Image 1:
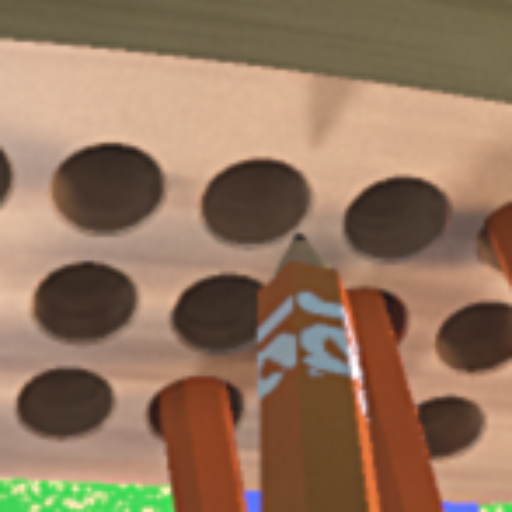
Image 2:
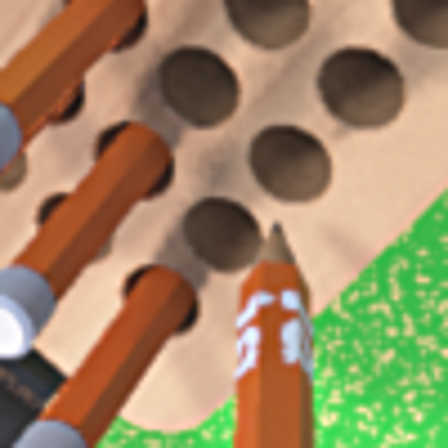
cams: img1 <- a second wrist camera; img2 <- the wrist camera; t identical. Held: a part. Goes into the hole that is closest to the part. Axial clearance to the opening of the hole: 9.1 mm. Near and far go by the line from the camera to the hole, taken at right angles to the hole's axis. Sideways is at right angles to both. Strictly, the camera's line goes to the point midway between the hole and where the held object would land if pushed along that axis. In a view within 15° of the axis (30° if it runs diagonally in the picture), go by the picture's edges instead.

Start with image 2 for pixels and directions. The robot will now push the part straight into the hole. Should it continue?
Not yet. Swing the part's rear end 15° left and 9° away from the camera, pivoting on its leading end. Move the part 3 mm left and 3 mm towards the camera. Then push it straight in.
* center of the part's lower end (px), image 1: (299, 236)
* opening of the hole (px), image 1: (256, 204)
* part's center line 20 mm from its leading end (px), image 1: (306, 323)
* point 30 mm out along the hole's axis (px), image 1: (301, 402)
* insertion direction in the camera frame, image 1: [-0.13, -0.81, 0.58]
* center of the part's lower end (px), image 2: (276, 224)
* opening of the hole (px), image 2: (289, 165)
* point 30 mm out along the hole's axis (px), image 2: (213, 280)
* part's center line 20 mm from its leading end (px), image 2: (275, 308)
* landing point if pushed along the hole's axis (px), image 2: (296, 191)
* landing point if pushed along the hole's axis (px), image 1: (285, 183)
